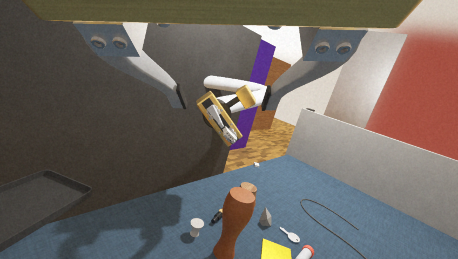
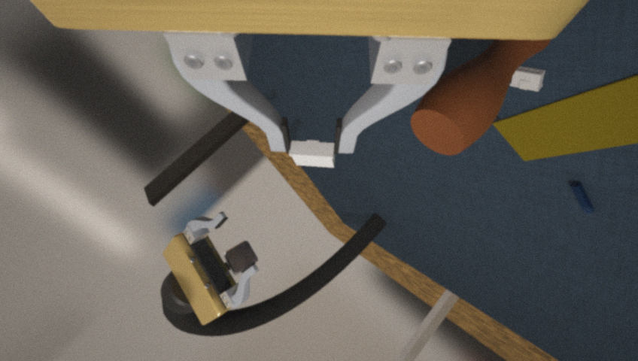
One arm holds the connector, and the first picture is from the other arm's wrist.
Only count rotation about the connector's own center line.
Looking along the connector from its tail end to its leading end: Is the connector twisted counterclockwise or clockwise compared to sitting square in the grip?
Clockwise
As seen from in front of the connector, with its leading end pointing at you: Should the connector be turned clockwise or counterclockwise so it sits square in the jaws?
Clockwise
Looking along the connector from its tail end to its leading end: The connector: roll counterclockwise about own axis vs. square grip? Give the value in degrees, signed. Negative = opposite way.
-5.7
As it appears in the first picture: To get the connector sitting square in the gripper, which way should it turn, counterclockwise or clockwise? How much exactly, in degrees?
Clockwise, 5.7°
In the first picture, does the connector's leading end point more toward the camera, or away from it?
Toward
